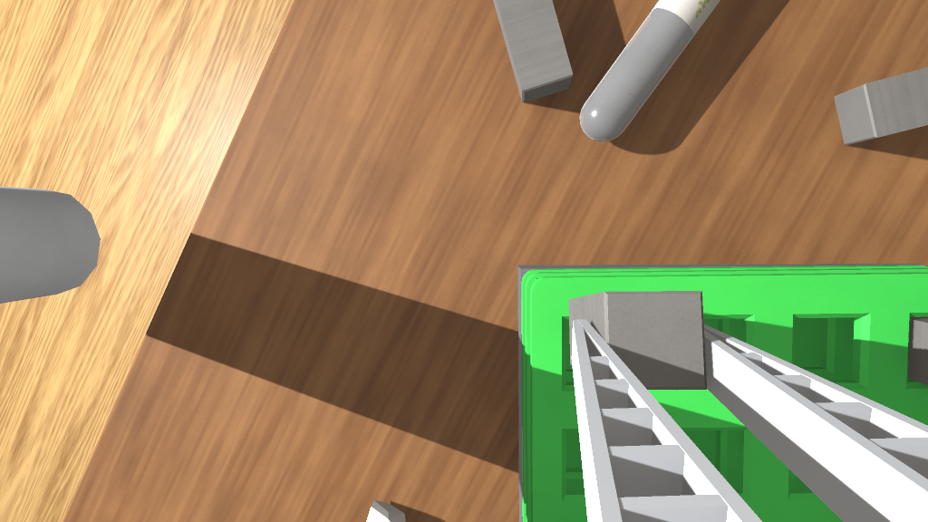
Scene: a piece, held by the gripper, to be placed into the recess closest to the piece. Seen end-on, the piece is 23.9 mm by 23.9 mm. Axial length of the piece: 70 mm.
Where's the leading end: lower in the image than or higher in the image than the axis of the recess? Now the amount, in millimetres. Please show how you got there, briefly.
Leading end at (601, 331), recess at (599, 353)
Gap along the axis ≈ 12.2 mm
Pushed straight in, it lands at (594, 325)
Its miss has a component of 28.2 px toward the top of the picture
Scale that way ≈ 2.52 px/mm
Offset = 28.2 / 2.52 = 11.2 mm
So: 11.2 mm higher
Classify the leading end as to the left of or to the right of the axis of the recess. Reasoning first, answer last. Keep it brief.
Leading end at (601, 331), recess at (599, 353)
Gap along the axis ≈ 12.2 mm
Pushed straight in, it lands at (594, 325)
Its miss has a component of 6.1 px to the left
Scale that way ≈ 2.55 px/mm
Offset = 6.1 / 2.55 = 2.4 mm
So: Left
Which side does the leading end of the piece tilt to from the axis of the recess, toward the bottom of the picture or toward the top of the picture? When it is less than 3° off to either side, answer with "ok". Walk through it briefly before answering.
Leading end at (601, 331)
50 mm back along its center line: (635, 336)
If it were straight, that would be at (644, 366)
The difference has a component of 28.6 px toward the top of the picture
At about 3.53 px/mm, that's 28.6 / 3.53 = 8.1 mm
Its tail end leans asin(8.1 / 50) = 9° that way, so its leading end points toward the bottom of the picture
So: Down
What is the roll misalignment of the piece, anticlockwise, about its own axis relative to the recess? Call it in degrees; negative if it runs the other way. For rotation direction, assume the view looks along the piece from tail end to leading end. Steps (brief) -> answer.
Across its leading end, its midline runs from (600, 301) to (602, 362)
Matched to the recess, that would run from (600, 301) to (602, 362)
So it's rolled about 0°
So: 0
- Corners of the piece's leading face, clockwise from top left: (570, 301), (631, 301), (633, 362), (572, 362)
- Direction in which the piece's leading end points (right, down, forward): [0.06, 0.10, 0.99]
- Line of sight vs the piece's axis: 11°
